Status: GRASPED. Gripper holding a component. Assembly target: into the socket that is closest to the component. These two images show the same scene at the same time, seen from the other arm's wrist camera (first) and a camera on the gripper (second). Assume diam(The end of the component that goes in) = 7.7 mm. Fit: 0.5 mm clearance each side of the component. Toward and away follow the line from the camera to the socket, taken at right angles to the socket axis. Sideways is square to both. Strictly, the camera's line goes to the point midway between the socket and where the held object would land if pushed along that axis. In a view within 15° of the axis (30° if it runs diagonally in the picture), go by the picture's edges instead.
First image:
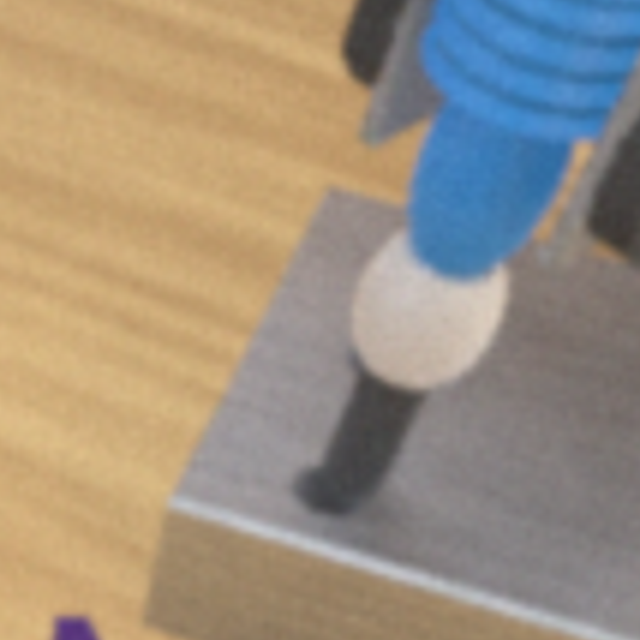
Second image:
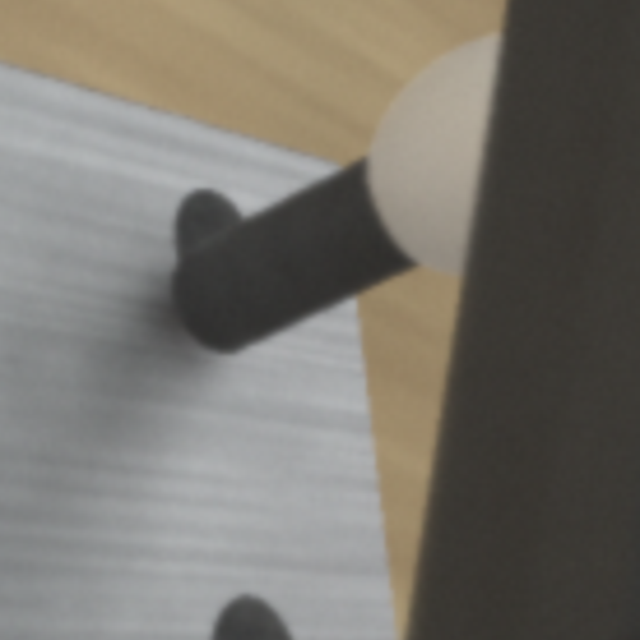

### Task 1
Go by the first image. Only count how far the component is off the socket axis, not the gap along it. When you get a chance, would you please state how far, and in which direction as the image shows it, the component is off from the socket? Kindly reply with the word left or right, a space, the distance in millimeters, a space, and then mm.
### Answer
right 1.9 mm
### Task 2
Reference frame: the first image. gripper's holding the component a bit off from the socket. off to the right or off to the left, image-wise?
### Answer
to the right
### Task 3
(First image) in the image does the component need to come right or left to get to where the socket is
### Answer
left
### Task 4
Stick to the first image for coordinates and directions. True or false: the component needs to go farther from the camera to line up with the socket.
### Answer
False
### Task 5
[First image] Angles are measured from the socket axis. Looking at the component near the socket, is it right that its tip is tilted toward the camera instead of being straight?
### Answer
No
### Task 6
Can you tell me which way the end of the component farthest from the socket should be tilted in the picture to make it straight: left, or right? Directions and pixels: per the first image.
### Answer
Left
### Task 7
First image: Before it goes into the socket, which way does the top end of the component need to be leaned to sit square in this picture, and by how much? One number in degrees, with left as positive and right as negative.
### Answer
5°
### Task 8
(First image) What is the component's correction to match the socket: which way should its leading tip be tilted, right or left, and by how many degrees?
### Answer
Right, 5 degrees
